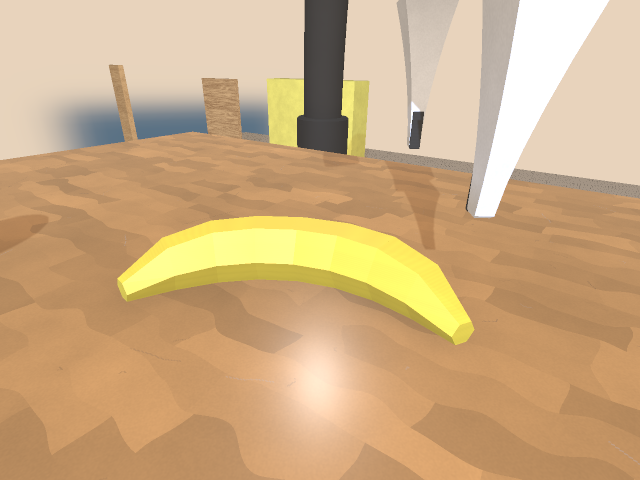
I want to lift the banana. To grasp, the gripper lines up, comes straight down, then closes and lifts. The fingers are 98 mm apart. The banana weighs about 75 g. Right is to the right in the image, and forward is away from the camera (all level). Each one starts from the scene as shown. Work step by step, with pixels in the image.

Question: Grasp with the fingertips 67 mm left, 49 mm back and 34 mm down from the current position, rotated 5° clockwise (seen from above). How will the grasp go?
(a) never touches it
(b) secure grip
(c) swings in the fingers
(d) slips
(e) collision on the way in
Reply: Open fingertips: (224, 414) and (300, 239)
Their height above the table: 19 mm
Way in: a finger hits the banana at (300, 224).
Answer: e

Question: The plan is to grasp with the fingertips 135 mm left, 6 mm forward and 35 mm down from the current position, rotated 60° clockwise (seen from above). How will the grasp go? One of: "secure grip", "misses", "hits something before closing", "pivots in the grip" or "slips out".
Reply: Open fingertips: (30, 253) and (247, 217)
Their height above the table: 18 mm
Way in: clear.
Between the pads: nothing. They close 8 mm to the side of it.
Answer: misses

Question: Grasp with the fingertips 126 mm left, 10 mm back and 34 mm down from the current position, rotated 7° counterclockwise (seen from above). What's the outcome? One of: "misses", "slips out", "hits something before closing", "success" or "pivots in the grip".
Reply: Open fingertips: (183, 208) and (108, 310)
Their height above the table: 20 mm
Way in: clear.
The fingers overlap it by 2 mm from their tips.
They meet a corner or a slope.
That's too steep for friction to hold.
Answer: slips out

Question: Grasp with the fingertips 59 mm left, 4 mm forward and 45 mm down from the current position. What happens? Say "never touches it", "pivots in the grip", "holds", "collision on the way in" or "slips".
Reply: Open fingertips: (293, 315) and (310, 219)
Their height above the table: 8 mm
Way in: clear.
The fingers overlap it by 19 mm from their tips.
Width at the pads: 32 mm
Once gripped, the pads press on it about 5° from head-on.
Weight: about 75 g
Center of mass: (296, 259), 10 mm horizontally from the middle of where it's gripped
The pads can hold that.
Answer: holds

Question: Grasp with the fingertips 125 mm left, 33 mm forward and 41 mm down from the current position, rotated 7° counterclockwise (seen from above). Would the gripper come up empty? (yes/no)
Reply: Open fingertips: (206, 197) and (163, 266)
Their height above the table: 12 mm
Way in: a finger hits the banana at (165, 248).
Answer: yes
